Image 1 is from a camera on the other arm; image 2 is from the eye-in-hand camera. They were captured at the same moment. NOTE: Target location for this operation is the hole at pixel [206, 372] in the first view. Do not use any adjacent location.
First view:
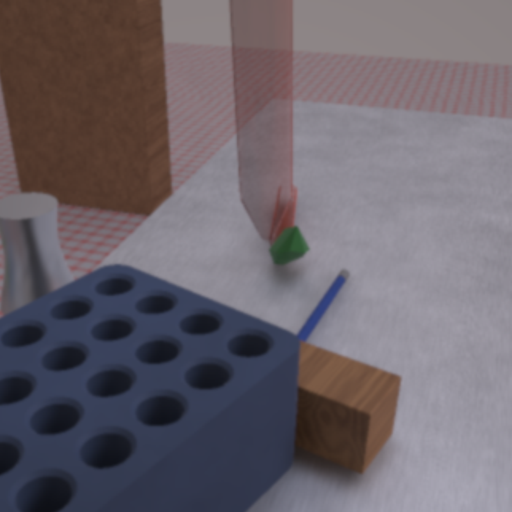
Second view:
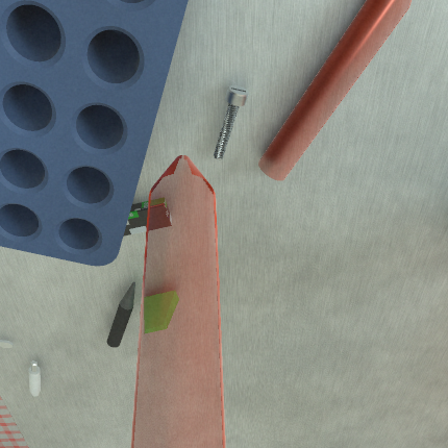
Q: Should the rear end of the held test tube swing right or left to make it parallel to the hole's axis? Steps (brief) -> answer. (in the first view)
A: Leading end at (267, 237)
50 mm back along its center line: (263, 100)
If it were straight, that would be at (270, 94)
The difference has a component of 7.8 px left
At about 3.14 px/mm, that's 7.8 / 3.14 = 2.5 mm
Its rear end leans asin(2.5 / 50) = 3° that way, so its leading end points right
Answer: right
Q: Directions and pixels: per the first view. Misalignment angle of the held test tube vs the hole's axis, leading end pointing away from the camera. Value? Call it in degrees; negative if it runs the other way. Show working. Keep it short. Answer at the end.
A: If it were straight, the held test tube would be seen about 65° from end-on
It's seen about 59° from end-on
Its rear end leans 65 - 59 = 6° closer to the camera, so its leading end points farther from the camera
Answer: 6
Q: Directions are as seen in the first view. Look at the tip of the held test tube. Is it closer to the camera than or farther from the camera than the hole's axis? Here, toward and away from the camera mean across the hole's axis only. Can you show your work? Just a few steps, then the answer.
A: The first view: leading end at (267, 237), hole at (206, 372)
The second view: leading end at (182, 161), hole at (112, 59)
Let g be the gap along the axis, d the offset away from the first view's camera, and s the offset to the right in the first view
s ≈ 24.0 mm
In the first view it looks 48.2 mm out along the axis: 0.8 g + 0.59 d - 0.03 s = 48.2
In the second view it looks 20.1 mm out along the axis: 0.39 g - 0.71 d - 0.59 s = 20.1
Solving: g = 68.8 mm, d = -10.4 mm
Answer: closer
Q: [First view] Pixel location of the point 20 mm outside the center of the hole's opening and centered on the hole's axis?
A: (205, 333)
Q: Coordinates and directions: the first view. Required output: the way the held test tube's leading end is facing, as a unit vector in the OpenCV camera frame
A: [0.05, 0.76, 0.65]
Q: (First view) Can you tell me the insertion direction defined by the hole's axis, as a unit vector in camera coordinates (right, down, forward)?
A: [0.00, 0.82, 0.57]
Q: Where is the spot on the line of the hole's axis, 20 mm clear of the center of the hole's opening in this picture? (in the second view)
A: (107, 83)
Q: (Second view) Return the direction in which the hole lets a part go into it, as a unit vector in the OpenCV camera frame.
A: [0.01, -0.74, 0.68]
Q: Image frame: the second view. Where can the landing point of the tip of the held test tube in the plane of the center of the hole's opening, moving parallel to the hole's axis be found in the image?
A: (182, 62)
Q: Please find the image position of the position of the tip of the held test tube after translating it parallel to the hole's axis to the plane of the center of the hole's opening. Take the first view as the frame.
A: (263, 387)
